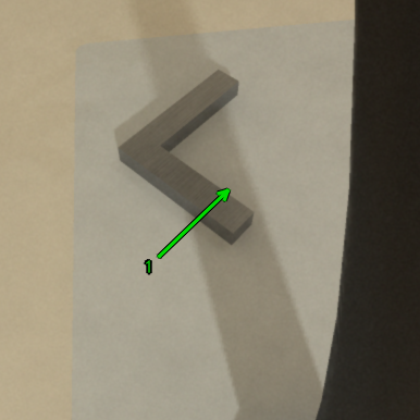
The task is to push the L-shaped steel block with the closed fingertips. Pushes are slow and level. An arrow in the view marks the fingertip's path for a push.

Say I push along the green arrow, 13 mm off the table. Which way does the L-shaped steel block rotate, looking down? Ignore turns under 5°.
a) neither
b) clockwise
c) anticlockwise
c
